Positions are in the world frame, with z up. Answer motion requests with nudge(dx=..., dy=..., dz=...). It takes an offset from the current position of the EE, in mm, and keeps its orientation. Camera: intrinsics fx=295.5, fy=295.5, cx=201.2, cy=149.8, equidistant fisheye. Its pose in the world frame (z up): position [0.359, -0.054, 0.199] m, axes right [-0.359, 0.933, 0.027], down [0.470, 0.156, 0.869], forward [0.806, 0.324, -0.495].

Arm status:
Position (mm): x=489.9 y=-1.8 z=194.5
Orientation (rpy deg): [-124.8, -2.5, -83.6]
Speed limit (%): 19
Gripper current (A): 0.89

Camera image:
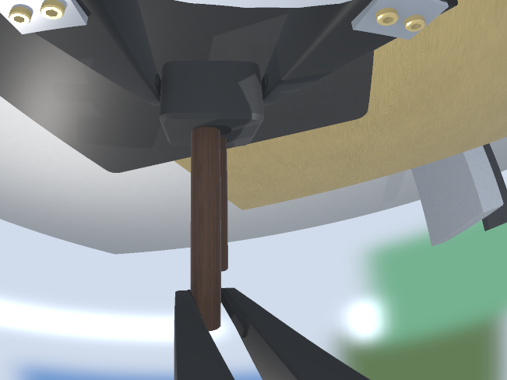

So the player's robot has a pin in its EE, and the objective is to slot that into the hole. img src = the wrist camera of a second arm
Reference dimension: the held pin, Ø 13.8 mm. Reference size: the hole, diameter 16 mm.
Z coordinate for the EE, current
194.5

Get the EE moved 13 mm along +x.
nudge(dx=13.0, dy=0.0, dz=0.0)
